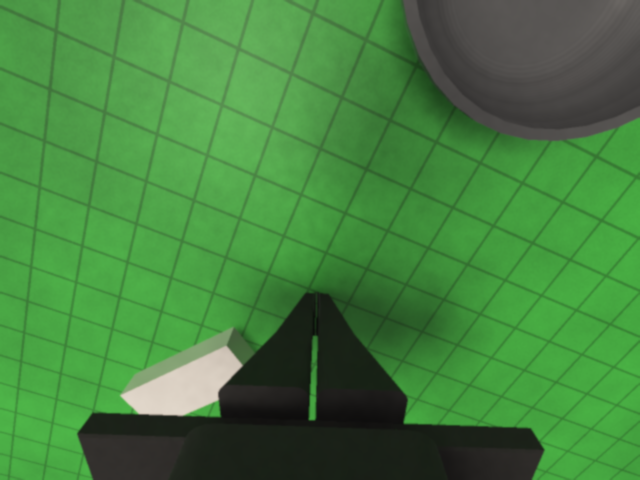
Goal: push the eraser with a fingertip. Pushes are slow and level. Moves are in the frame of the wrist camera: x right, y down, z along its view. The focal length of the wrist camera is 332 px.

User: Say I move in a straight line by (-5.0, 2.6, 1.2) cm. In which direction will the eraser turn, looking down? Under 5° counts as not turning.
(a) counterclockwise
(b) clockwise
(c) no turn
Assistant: a

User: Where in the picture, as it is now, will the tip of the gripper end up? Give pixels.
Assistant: (205, 355)

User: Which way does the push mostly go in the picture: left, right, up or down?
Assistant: left

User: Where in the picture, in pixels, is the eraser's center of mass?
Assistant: (193, 378)

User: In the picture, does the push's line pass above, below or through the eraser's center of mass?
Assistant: Above it
